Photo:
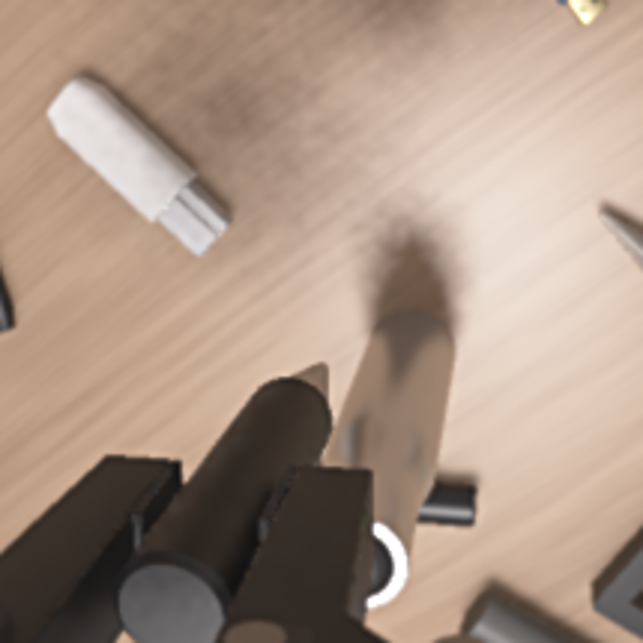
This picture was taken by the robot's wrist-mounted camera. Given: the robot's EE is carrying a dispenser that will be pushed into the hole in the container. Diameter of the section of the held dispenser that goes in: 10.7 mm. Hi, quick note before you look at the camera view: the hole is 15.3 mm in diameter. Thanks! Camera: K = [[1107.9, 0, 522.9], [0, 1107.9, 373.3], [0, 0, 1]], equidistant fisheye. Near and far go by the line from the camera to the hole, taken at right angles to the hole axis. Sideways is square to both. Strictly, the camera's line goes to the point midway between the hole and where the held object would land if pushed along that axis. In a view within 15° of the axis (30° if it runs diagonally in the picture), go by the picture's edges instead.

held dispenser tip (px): (321, 368)
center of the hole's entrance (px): (353, 563)
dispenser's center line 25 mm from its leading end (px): (287, 423)
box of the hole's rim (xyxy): [310, 526, 395, 600]
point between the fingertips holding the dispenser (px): (237, 507)
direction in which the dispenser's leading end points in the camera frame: [0.02, -0.30, 0.95]
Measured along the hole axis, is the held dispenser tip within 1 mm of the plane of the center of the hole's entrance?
no
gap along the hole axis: 9.1 mm
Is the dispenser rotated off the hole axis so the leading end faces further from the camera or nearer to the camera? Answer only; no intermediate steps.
further
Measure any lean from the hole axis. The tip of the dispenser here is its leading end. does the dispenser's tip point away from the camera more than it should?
yes
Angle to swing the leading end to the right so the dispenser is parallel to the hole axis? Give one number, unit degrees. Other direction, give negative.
-2.0
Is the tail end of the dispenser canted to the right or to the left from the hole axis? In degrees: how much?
2.0 degrees left
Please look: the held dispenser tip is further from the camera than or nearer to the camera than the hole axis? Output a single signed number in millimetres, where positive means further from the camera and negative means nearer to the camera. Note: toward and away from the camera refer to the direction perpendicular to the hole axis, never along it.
-37.5
